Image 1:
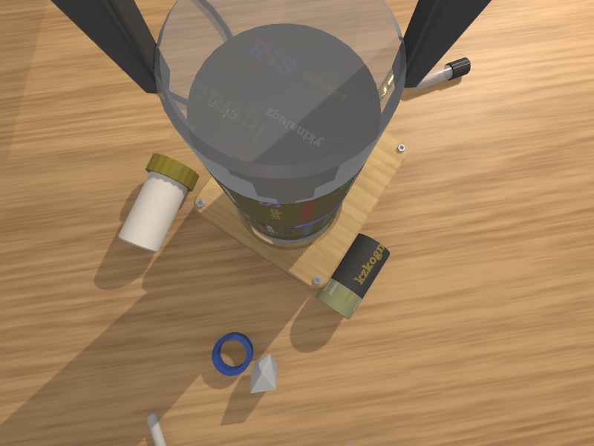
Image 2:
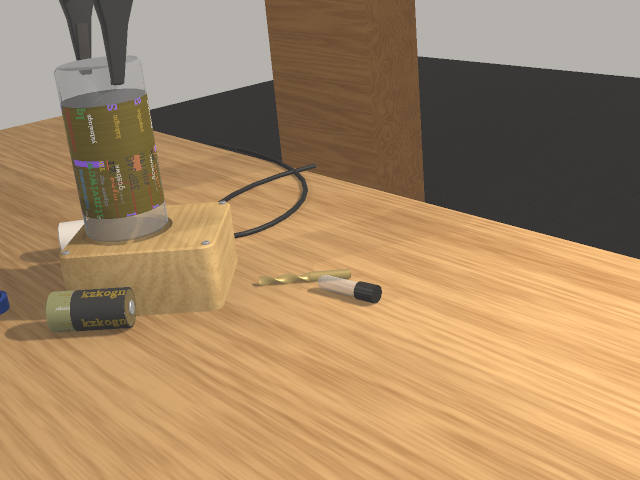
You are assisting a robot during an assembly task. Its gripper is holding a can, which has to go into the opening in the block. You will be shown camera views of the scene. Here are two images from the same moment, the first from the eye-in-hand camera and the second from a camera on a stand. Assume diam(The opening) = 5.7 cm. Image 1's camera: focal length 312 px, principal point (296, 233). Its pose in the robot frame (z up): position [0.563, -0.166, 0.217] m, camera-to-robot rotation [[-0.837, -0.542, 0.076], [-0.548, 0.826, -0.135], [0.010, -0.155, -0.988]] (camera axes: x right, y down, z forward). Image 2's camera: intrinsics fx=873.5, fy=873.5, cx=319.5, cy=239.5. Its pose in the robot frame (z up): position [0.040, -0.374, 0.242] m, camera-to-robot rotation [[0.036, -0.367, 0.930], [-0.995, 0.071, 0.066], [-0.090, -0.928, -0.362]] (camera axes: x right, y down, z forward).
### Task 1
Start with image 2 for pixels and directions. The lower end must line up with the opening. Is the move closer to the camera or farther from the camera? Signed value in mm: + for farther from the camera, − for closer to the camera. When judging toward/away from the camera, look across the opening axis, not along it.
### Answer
0.0
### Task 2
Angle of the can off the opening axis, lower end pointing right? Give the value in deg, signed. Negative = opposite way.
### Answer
0
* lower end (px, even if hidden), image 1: (289, 196)
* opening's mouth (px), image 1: (289, 196)
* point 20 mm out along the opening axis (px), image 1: (288, 185)
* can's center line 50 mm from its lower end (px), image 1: (287, 162)
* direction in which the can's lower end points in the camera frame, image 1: [0.00, 0.15, 0.99]
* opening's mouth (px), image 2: (127, 228)
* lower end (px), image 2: (127, 228)
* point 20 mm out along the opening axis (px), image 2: (122, 201)
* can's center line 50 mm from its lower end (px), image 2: (114, 157)
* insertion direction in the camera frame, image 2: [0.09, 0.93, 0.36]
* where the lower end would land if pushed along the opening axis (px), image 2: (127, 228)
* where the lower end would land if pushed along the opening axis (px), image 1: (289, 196)
